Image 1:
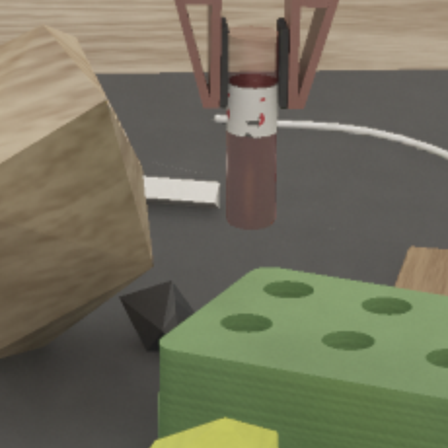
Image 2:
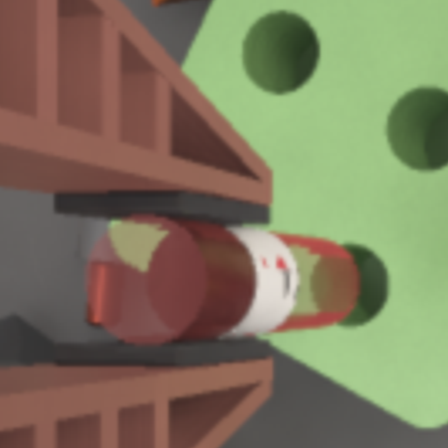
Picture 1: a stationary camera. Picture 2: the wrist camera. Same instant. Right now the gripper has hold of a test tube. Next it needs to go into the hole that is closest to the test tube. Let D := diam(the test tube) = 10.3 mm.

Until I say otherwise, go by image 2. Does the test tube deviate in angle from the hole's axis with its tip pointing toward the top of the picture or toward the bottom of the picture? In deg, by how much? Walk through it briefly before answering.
Tip at (318, 283)
30 mm back along its center line: (203, 281)
If it were straight, that would be at (191, 279)
The difference has a component of 1.8 px toward the bottom of the picture
At about 11.38 px/mm, that's 1.8 / 11.38 = 0.2 mm
Its back end leans asin(0.2 / 30) = 0° that way
Answer: 0 degrees
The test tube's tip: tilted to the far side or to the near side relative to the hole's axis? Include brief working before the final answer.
Tip at (318, 283)
30 mm back along its center line: (203, 281)
If it were straight, that would be at (191, 279)
The difference has a component of 11.8 px to the near side
At about 10.5 px/mm, that's 11.8 / 10.5 = 1.1 mm
Its back end leans asin(1.1 / 30) = 2° that way, so its tip points to the far side
Answer: far side
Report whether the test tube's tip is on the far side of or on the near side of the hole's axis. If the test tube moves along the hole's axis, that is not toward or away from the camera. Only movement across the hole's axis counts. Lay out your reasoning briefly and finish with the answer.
Image 2: tip at (318, 283), hole at (349, 285)
Image 1: tip at (250, 221), hole at (246, 323)
Let g be the gap along the axis, d the offset away from image 2's camera, and s the offset downward in image 2
s ≈ -0.1 mm
In image 2 it looks 3.5 mm out along the axis: 0.34 g + 0.94 d = 3.5
In image 1 it looks 21.1 mm out along the axis: 0.93 g + 0.36 d - 0.02 s = 21.1
Solving: g = 24.7 mm, d = -5.2 mm
Answer: near side
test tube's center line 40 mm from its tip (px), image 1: (253, 35)
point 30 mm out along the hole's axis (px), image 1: (249, 189)
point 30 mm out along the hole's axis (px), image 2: (254, 282)
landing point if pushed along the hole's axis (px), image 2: (386, 285)
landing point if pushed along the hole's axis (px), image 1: (248, 331)
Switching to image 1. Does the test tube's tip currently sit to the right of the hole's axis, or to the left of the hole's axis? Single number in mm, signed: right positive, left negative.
0.4
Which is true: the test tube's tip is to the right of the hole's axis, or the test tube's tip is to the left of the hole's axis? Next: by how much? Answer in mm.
right, 0.4 mm
